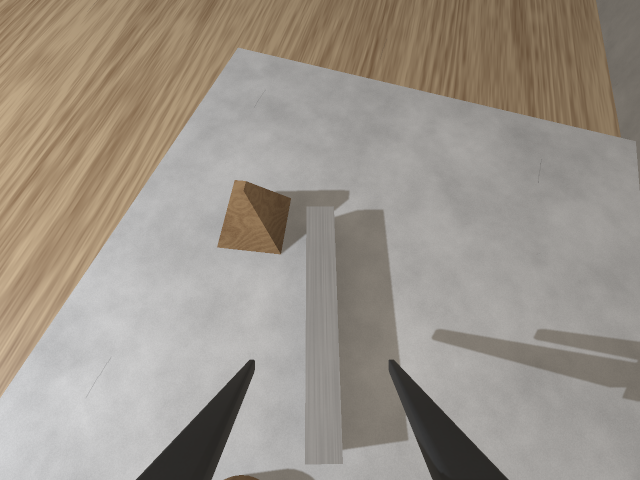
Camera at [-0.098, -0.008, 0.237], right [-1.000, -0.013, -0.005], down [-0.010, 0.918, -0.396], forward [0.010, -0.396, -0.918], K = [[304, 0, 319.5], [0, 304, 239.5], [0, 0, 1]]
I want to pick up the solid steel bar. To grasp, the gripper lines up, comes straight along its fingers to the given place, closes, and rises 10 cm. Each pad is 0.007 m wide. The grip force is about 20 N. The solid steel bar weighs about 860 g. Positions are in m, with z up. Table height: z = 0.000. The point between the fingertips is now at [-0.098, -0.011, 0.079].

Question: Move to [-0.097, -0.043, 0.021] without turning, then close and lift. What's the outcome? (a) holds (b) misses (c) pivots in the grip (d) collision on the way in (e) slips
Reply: a

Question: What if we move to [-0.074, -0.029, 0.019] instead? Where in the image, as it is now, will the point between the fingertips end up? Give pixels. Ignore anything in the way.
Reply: [287, 337]

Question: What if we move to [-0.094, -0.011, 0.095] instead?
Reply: [311, 363]

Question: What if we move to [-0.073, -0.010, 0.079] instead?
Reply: [270, 366]

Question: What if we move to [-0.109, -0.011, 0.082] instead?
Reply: [344, 365]
